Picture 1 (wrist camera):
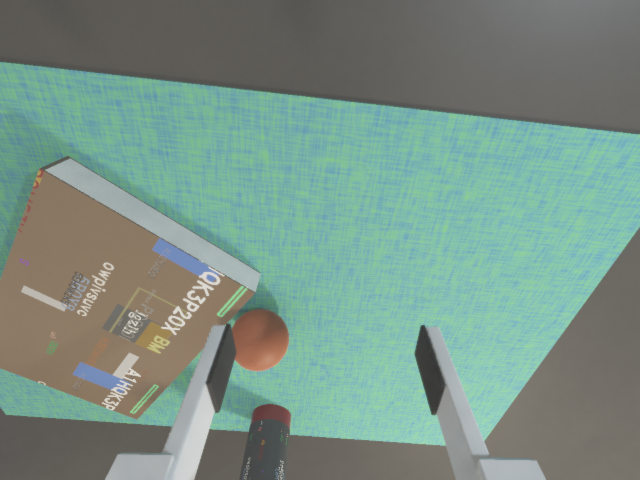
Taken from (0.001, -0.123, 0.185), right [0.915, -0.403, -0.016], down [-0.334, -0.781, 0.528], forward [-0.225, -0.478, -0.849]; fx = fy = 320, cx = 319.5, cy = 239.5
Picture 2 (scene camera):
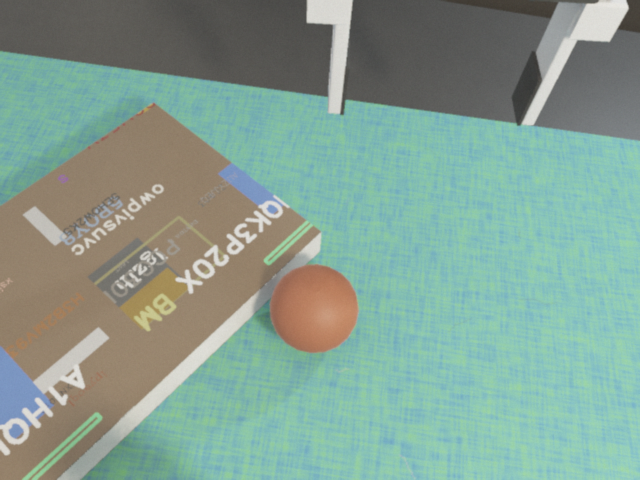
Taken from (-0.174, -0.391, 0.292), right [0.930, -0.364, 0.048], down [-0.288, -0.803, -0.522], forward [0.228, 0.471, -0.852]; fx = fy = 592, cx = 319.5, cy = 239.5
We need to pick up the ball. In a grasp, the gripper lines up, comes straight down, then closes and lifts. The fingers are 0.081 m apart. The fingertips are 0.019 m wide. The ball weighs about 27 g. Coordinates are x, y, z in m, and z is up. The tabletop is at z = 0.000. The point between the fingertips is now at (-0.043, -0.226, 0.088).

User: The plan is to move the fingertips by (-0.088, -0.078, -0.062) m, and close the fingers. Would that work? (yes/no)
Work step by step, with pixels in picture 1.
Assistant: Open fingertips: (210, 368) and (313, 369)
Their height above the table: 0.026 m
Way in: clear.
The fingers overlap it by 0.006 m from their tips.
They meet a corner or a slope.
That's too steep for friction to hold.
Answer: no

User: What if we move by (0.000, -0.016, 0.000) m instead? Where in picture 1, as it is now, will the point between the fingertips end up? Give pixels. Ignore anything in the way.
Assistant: (338, 360)

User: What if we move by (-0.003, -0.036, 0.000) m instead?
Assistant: (348, 385)

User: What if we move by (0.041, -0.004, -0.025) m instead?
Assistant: (406, 280)

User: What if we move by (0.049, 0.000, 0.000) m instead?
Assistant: (434, 307)

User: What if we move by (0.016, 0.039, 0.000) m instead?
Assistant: (322, 261)

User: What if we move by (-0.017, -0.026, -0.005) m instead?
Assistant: (314, 373)

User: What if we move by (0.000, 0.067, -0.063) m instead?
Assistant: (272, 157)

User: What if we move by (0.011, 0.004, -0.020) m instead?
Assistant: (343, 294)
